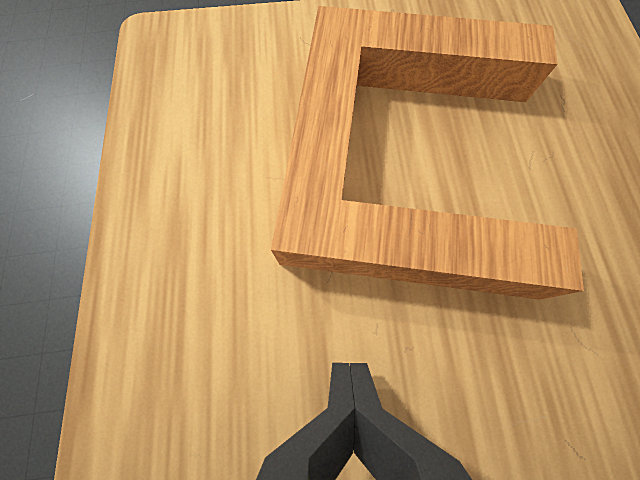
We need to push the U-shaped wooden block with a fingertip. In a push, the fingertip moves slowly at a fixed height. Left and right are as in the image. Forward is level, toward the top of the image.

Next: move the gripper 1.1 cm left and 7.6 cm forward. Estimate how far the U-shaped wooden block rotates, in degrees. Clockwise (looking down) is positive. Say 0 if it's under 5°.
10
